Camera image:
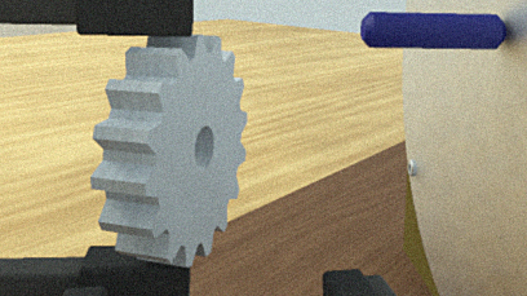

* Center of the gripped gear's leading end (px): (204, 147)
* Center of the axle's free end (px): (362, 29)
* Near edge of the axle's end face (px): (365, 28)
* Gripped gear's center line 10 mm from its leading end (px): (167, 144)
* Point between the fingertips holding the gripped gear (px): (191, 146)
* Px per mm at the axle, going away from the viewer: 1.0
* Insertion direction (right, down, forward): [1.00, 0.01, 0.09]
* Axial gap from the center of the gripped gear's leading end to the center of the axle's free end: 37.6 mm
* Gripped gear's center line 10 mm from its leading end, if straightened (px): (161, 147)
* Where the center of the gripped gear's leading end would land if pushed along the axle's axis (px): (361, 147)
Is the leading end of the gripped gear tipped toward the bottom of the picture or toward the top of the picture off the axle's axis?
Down
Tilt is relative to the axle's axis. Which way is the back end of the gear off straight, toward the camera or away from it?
Away from the camera, by 25°.
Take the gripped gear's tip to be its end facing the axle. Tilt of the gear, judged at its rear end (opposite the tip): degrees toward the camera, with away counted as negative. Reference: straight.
-25°
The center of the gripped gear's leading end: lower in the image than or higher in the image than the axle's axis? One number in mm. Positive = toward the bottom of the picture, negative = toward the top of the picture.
28.4
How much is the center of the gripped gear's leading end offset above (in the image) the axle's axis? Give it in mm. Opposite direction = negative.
-28.4
